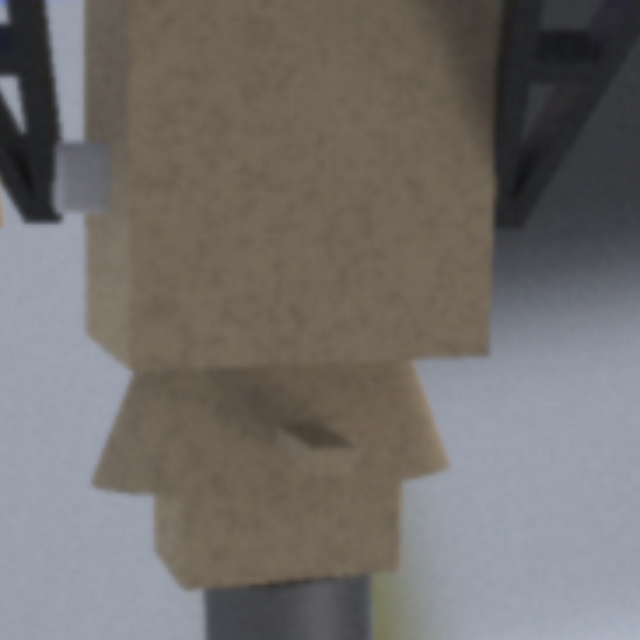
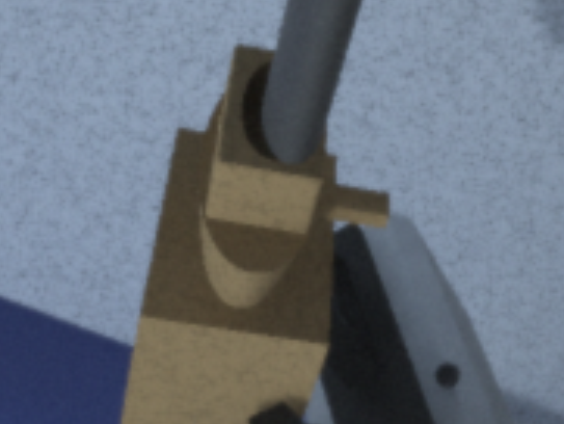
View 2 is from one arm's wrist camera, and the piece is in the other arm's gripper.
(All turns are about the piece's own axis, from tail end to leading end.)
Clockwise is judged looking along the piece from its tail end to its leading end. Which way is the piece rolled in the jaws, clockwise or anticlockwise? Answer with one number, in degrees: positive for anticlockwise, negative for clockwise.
18
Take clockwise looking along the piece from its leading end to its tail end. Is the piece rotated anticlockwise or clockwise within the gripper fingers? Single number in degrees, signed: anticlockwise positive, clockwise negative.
-18
